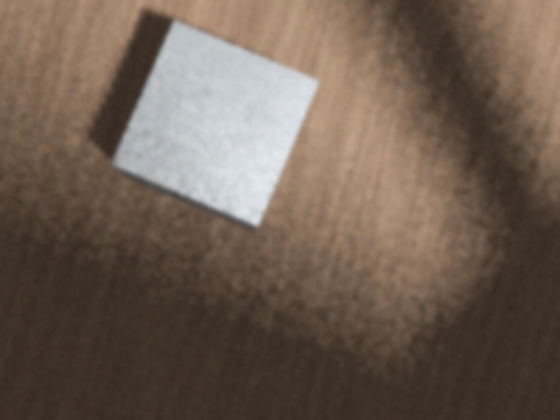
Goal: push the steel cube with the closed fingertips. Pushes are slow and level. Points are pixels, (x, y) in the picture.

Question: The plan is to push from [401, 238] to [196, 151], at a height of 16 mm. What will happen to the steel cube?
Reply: It slides, and turns clockwise by about 40° (seen from above).
